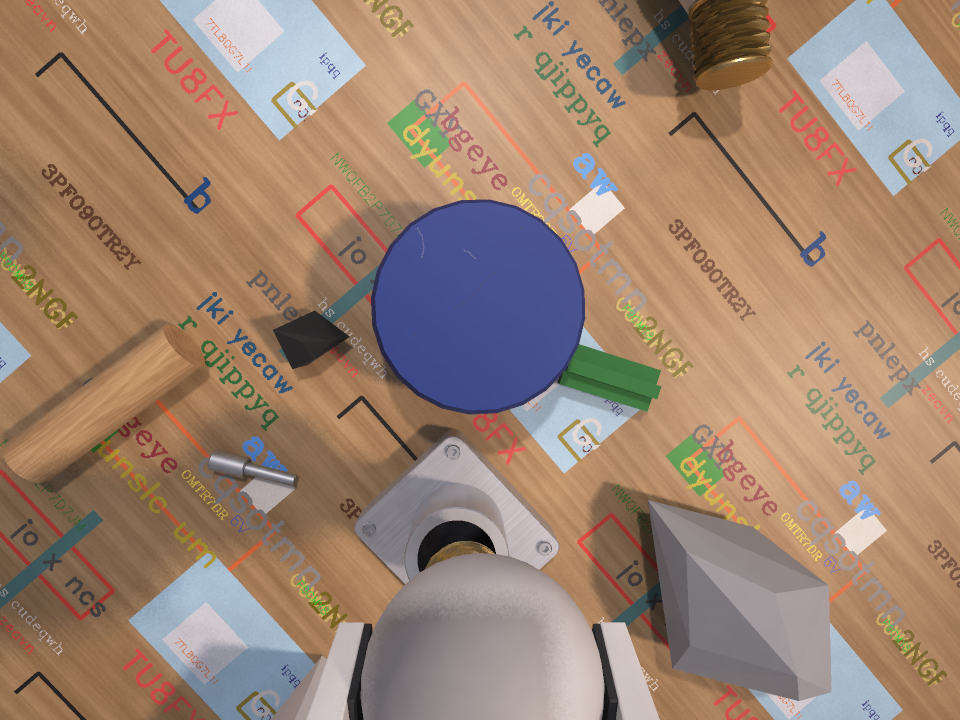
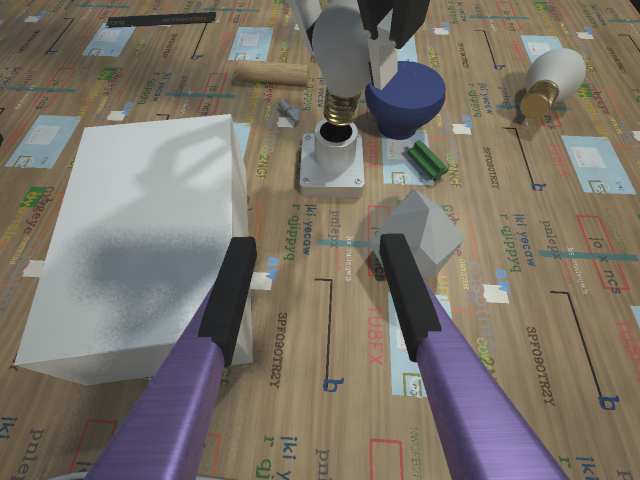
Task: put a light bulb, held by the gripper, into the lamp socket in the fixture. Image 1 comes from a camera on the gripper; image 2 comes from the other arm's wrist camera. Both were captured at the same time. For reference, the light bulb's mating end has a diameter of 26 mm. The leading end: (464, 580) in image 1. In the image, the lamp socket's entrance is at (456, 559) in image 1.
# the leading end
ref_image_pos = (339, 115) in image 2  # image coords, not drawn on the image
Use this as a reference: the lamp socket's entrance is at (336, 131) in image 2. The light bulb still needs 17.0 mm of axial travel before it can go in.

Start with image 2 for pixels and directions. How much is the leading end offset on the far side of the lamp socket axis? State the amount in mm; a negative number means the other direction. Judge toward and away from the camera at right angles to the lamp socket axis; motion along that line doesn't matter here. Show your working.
Image 2: leading end at (339, 115), lamp socket at (336, 131)
Image 1: leading end at (464, 580), lamp socket at (456, 559)
Let g be the gap along the axis, d the offset away from image 2's camera, and s the offset to the right in image 2
s ≈ 2.0 mm
In image 2 it looks 11.6 mm out along the axis: 0.74 g + 0.67 d = 11.6
In image 1 it looks 6.3 mm out along the axis: 0.38 g - 0.69 d - 0.62 s = 6.3
Solving: g = 17.1 mm, d = -1.5 mm
Answer: -1.5
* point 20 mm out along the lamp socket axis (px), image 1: (456, 585)
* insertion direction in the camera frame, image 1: [-0.03, -0.06, 1.00]
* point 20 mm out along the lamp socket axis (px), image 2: (337, 110)
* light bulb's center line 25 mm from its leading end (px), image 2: (344, 86)
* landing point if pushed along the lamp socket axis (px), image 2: (338, 132)
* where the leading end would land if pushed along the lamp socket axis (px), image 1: (464, 558)
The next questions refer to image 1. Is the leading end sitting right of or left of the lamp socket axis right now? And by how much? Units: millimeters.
2.5 mm right
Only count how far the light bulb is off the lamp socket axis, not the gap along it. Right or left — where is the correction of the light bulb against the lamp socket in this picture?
Left
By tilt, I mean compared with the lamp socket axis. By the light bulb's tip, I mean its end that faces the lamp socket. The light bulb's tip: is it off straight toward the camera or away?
Away, by 4°.
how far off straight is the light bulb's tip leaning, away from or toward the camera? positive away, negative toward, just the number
+4°
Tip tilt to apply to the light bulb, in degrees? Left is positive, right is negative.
-4°
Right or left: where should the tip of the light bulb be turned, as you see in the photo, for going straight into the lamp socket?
right
